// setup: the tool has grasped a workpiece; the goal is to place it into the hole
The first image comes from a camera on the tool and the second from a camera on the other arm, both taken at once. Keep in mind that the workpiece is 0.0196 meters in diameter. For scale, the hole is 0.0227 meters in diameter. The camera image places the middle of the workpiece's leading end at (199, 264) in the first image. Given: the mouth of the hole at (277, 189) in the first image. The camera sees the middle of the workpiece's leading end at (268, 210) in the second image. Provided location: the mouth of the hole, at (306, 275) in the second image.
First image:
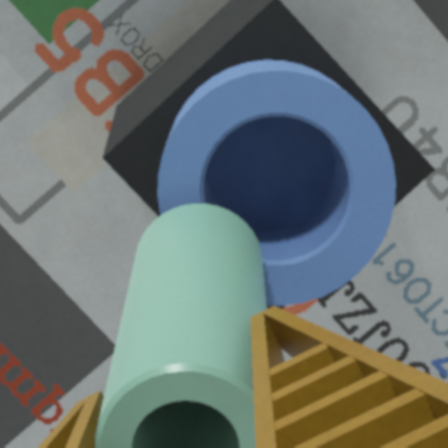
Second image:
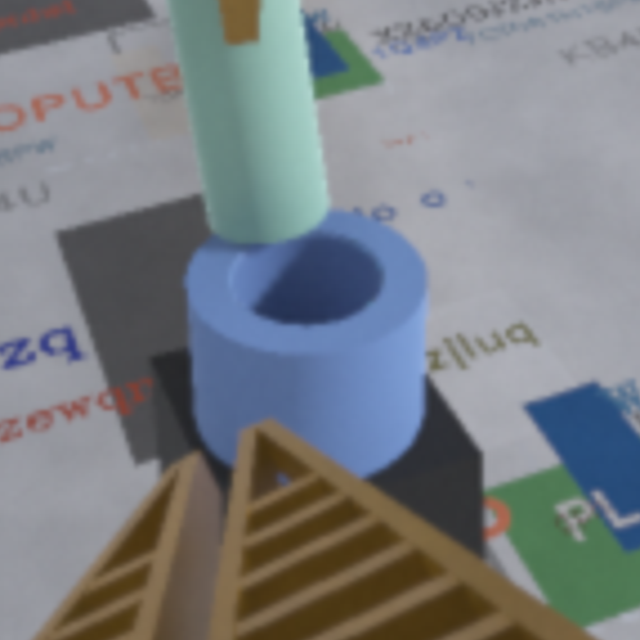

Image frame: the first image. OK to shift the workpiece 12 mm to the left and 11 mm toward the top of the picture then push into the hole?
No. That move goes the wrong way. Swing the workpiece's tail end 7.7° toward the top of the picture, pivoting on its tip. Move the workpiece 12 mm to the right and 11 mm toward the top of the picture. Then guide it straight in.
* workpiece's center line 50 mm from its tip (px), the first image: (186, 432)
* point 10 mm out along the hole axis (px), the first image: (280, 201)
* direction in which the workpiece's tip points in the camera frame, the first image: [-0.02, -0.23, 0.97]
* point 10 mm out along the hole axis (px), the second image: (306, 221)
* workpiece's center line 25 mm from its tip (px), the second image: (245, 71)
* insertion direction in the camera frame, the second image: [0.01, 0.86, 0.51]
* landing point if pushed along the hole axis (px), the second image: (269, 218)
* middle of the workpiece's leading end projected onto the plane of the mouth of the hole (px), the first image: (199, 261)
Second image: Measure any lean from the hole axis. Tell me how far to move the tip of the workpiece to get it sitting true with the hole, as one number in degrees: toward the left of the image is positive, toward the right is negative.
6.9°
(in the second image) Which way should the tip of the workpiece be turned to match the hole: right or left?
Left
